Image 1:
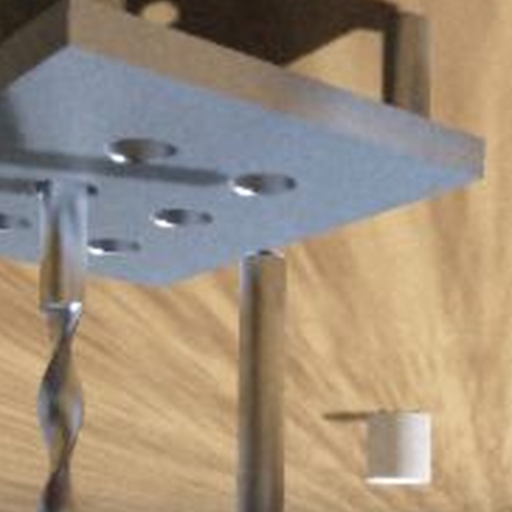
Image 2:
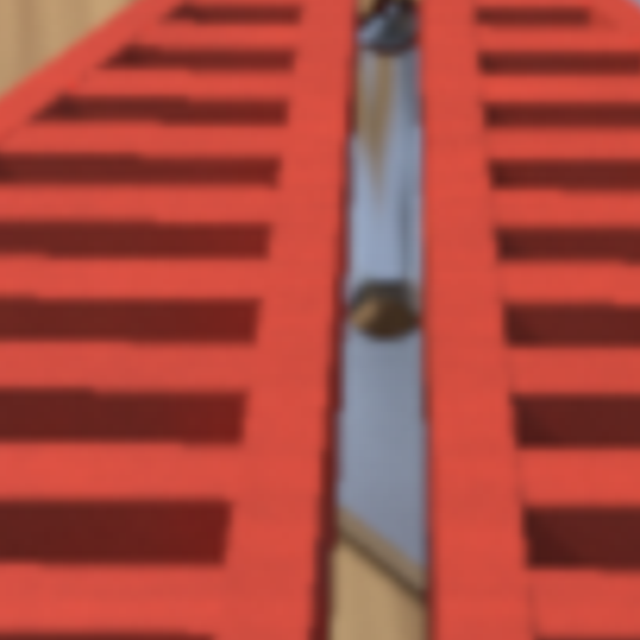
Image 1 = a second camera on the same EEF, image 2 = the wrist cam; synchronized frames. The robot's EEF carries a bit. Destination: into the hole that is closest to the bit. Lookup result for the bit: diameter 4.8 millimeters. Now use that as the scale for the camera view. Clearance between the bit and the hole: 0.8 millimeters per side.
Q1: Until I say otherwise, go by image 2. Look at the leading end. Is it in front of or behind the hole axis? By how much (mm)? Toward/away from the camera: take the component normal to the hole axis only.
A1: 0.1 mm in front

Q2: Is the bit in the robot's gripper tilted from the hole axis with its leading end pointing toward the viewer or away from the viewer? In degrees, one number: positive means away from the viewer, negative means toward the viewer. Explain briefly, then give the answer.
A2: If it were straight, the bit would be seen about 34° from end-on
It's seen about 34° from end-on
Its back end leans 34 - 34 = 0°
Final answer: 0

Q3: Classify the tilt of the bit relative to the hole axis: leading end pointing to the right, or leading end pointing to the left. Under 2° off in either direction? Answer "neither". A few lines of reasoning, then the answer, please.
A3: Leading end at [387, 257]
20 mm back along its center line: [388, 99]
If it were straight, that would be at [388, 99]
The difference has a component of 0.0 px to the left
At about 13.87 px/mm, that's 0.0 / 13.87 = 0.0 mm
Its back end leans asin(0.0 / 20) = 0° that way
Final answer: neither
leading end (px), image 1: [263, 255]
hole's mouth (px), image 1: [263, 185]
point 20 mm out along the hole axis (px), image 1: [261, 383]
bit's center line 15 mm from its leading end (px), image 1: [261, 404]
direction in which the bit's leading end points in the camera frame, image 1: [0.01, -1.00, 0.03]
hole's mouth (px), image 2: [387, 306]
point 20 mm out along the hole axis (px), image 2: [388, 159]
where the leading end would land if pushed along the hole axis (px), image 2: [387, 306]
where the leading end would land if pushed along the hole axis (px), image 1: [263, 184]
